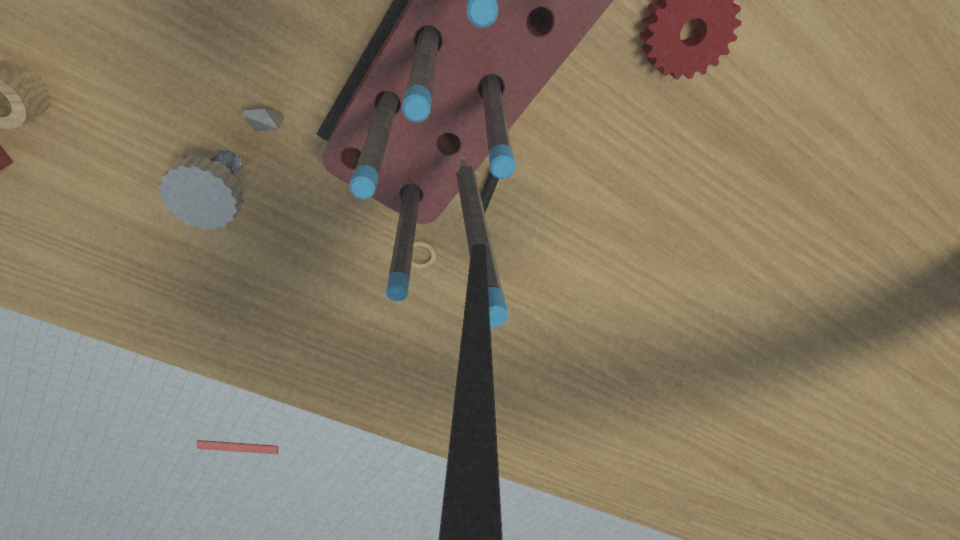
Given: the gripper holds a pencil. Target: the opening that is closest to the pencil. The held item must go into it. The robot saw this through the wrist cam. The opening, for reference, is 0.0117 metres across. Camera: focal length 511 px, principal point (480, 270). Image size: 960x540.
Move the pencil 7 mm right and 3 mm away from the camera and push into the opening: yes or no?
No. That move goes the wrong way. Swing the pencil's rear end 5 deg left, pivoting on its leading end. Shift the pencil 7 mm left and 3 mm away from the camera. Then guide it straight in.
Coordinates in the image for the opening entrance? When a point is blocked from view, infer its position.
(448, 144)
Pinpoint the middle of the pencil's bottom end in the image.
(462, 156)
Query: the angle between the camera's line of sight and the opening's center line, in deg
24 deg
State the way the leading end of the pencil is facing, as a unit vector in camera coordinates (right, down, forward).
[-0.12, -0.63, 0.77]
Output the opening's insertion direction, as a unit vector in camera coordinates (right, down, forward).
[-0.03, -0.62, 0.79]
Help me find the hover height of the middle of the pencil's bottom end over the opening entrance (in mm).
18 mm
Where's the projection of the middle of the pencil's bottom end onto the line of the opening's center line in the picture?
(448, 161)
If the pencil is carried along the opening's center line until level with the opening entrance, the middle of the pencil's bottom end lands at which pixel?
(462, 140)
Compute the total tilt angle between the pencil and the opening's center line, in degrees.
5 deg
